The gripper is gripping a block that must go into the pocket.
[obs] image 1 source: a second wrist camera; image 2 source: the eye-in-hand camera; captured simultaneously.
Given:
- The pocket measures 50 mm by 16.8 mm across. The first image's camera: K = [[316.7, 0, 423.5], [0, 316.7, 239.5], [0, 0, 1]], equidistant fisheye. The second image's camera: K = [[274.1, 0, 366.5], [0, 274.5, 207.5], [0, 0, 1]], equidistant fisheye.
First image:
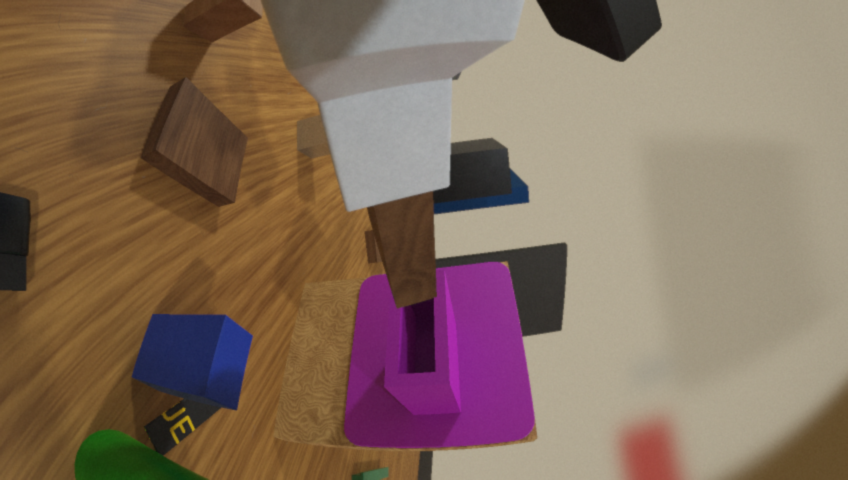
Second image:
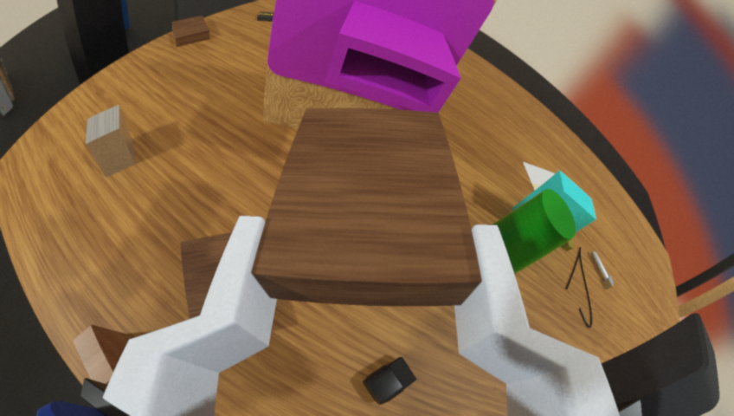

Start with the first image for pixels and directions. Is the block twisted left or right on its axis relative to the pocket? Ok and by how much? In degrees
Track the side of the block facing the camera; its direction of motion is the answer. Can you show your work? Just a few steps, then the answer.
Across its leading end, its midline runs from (381,258) to (416,248)
Matched to the pocket, that would run from (380,254) to (417,252)
So it's rolled about 18° right
So: 18° right
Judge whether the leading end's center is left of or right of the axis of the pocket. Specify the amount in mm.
3.9 mm right
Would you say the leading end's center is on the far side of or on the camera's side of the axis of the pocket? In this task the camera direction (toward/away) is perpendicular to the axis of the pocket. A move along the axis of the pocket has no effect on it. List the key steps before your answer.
The first image: leading end at (398,253), pocket at (416,323)
The second image: leading end at (372,124), pocket at (392,77)
Let g be the gap along the axis, d the offset away from the first image's camera, and s the offset to the right in the first image
s ≈ 3.9 mm
In the first image it looks 27.5 mm out along the axis: 0.5 g + 0.87 d - 0.02 s = 27.5
In the second image it looks -7.3 mm across the axis (right is positive): -1.0 d + 0.04 s = -7.3
Solving: g = 42.2 mm, d = 7.5 mm
So: Far side
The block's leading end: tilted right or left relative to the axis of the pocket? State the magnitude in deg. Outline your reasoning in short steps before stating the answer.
Leading end at (398,253)
20 mm back along its center line: (392,215)
If it were straight, that would be at (385,215)
The difference has a component of 7.0 px right
At about 2.92 px/mm, that's 7.0 / 2.92 = 2.4 mm
Its rear end leans asin(2.4 / 20) = 7° that way, so its leading end points left
So: 7° left
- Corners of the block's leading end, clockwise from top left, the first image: (369,218), (400,210), (436,297), (396,308)
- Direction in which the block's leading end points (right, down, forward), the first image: [0.05, 0.68, 0.73]
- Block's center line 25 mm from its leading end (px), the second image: (370,170)
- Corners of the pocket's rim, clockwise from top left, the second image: (348,47), (444,82), (429,106), (338,76)
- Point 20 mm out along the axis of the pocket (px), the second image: (392,100)
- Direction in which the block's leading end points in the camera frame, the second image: [0.03, -0.77, 0.64]
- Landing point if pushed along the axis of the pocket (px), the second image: (377,70)
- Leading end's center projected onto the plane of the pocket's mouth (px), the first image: (419,308)
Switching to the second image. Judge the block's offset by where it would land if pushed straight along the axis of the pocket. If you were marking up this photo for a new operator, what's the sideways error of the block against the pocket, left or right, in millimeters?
Left, 7.5 mm
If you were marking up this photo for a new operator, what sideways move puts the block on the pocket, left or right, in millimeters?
Right, 7.5 mm
